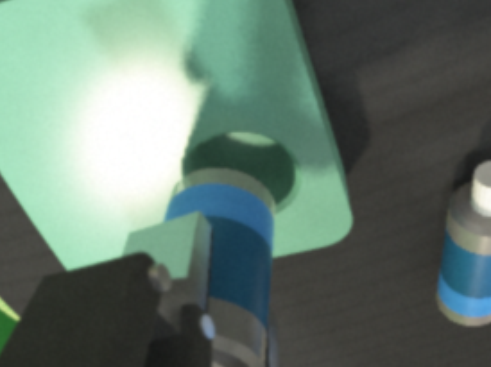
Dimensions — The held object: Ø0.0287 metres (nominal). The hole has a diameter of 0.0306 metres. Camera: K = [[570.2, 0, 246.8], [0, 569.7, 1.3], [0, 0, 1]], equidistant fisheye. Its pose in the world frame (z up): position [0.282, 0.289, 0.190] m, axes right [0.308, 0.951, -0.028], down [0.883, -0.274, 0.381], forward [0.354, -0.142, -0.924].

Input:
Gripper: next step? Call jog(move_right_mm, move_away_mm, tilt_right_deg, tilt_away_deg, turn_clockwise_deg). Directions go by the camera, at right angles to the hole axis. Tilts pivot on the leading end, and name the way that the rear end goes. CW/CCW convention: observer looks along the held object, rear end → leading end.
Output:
jog(4.7, -2.9, 3, -2, 0)
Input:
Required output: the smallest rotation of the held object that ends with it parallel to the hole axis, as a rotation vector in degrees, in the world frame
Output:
[-3, -1, 0]
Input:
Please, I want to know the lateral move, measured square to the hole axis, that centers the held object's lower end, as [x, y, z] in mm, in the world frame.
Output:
[-0.9, 5.4, 0.0]
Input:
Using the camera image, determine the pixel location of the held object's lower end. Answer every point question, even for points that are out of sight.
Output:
[223, 202]
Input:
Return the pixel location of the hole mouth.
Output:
[241, 179]
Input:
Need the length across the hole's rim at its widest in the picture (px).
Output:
109 px
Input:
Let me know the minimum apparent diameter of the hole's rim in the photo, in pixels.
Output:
81 px
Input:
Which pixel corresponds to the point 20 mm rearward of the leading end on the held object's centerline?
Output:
[213, 256]
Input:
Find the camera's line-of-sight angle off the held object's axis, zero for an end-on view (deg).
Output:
45°
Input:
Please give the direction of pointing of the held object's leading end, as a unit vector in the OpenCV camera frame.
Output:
[0.08, -0.41, 0.91]
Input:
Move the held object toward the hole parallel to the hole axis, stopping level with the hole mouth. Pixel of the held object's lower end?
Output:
[224, 185]
